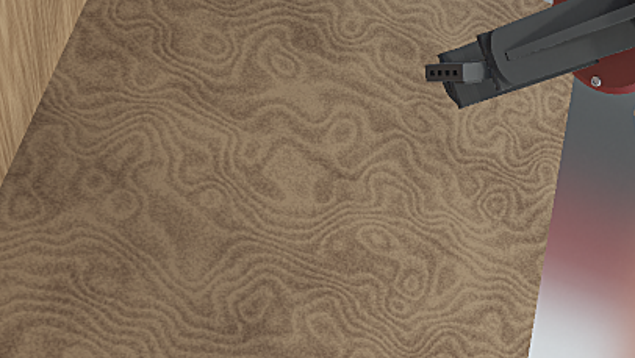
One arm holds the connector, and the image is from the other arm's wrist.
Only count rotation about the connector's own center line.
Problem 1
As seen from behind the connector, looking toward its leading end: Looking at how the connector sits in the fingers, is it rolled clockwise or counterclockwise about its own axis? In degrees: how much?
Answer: counterclockwise, 19°

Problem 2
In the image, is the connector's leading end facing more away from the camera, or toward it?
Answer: toward

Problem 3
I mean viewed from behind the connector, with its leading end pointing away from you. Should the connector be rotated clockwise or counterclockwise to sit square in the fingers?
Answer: clockwise

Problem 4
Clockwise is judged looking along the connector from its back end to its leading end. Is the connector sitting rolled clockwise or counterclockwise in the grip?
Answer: counterclockwise
